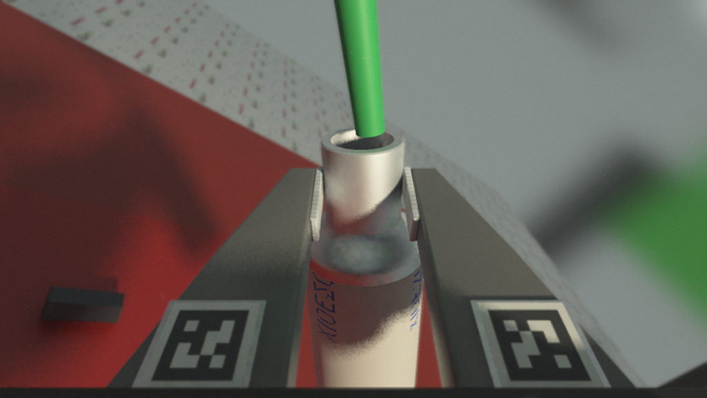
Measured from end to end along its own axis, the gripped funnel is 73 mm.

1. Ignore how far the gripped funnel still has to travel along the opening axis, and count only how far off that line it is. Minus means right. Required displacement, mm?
2 mm

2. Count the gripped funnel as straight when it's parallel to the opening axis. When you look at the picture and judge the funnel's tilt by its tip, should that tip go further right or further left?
The tip should go further left.

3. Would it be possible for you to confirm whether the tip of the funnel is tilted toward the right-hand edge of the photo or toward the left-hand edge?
It is tilted toward the right-hand edge.
